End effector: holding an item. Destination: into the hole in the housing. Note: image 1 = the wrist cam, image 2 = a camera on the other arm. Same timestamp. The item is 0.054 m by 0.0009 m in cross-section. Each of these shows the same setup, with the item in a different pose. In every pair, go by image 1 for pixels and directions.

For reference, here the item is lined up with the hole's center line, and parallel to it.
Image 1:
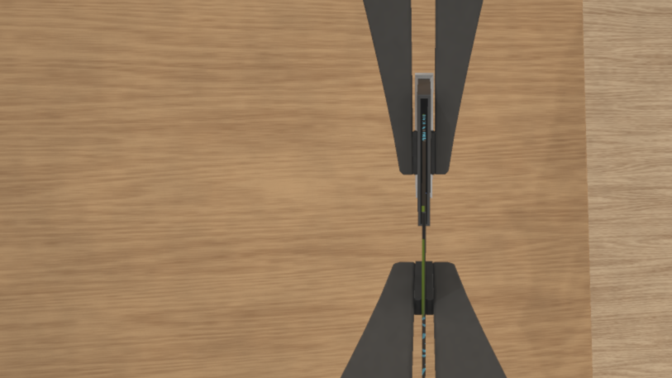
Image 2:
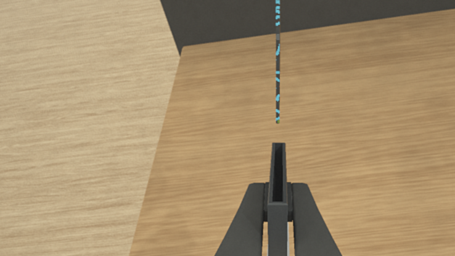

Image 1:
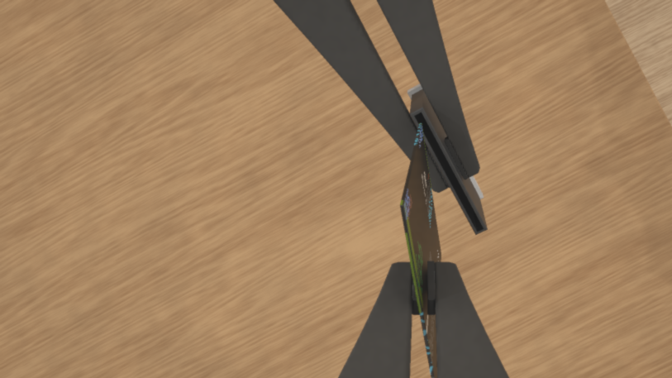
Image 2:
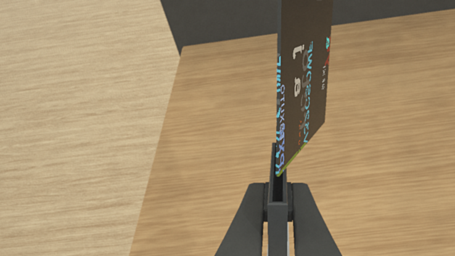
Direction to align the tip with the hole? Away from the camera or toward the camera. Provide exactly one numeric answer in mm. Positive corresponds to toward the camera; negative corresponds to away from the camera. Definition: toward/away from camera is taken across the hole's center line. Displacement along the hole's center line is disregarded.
3.0
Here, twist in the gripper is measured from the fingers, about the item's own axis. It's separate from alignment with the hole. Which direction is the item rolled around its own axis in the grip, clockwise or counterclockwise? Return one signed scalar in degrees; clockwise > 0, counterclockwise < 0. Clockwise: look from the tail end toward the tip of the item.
-9
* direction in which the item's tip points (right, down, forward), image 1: [0.04, -0.42, 0.91]

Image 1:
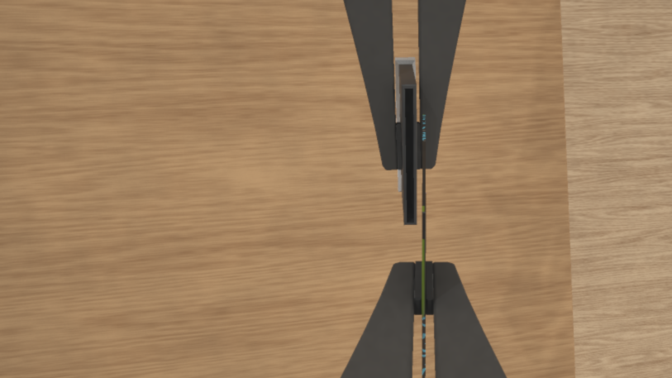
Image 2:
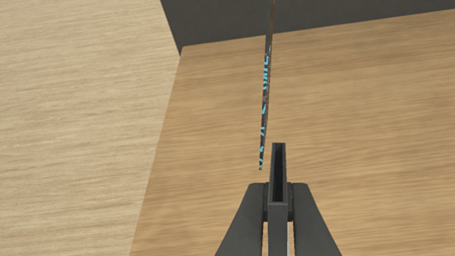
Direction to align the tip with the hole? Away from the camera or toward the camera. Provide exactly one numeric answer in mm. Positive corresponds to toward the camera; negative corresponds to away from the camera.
7.4
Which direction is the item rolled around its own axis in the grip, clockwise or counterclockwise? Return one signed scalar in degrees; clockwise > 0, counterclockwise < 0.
0
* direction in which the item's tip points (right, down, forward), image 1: [-0.01, -0.47, 0.88]

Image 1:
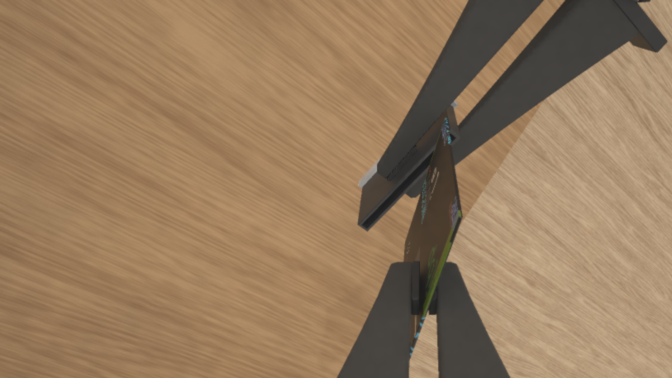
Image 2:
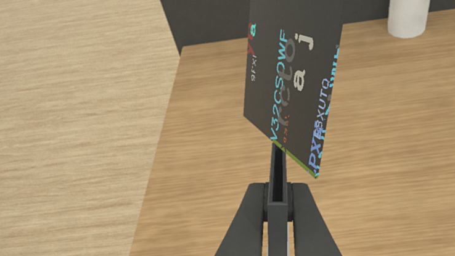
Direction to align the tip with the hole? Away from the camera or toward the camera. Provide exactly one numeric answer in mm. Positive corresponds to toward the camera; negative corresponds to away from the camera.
-5.7
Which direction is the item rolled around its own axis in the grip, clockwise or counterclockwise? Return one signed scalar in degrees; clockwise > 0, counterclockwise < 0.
17
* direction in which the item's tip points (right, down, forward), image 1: [-0.01, -0.47, 0.88]
